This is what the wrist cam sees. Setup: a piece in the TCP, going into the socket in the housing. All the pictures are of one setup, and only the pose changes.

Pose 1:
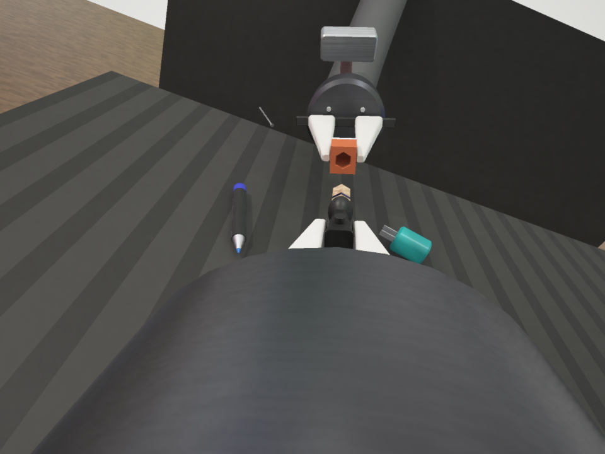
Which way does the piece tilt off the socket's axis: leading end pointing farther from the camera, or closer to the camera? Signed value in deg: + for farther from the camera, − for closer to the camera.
0

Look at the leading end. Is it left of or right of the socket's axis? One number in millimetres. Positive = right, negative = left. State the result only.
0

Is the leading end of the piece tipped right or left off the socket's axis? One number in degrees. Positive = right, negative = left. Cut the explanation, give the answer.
0

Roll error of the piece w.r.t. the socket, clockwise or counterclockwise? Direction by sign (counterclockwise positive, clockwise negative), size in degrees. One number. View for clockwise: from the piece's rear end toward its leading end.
0

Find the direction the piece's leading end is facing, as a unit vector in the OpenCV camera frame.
[0.11, -0.49, 0.87]

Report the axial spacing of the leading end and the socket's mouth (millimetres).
58

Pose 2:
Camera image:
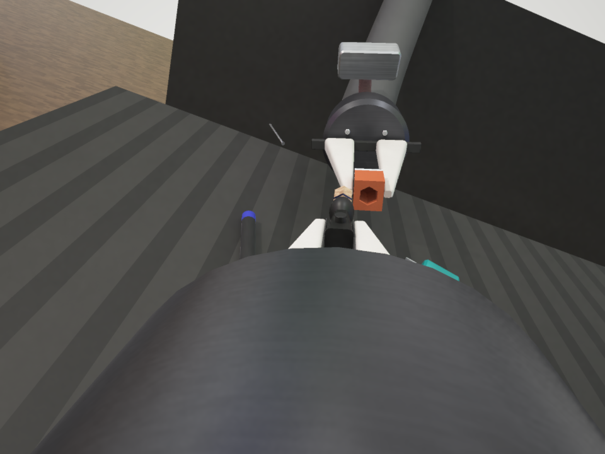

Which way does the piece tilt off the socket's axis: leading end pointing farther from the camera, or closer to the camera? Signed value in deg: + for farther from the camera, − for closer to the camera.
0

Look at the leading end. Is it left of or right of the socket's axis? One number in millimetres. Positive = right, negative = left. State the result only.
-15

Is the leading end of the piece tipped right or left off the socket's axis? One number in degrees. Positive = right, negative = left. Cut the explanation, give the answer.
0

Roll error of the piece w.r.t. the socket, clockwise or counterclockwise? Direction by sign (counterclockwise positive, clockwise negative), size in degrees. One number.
0

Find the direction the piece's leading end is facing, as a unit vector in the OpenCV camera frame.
[0.13, -0.47, 0.87]

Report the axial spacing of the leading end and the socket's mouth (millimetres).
17
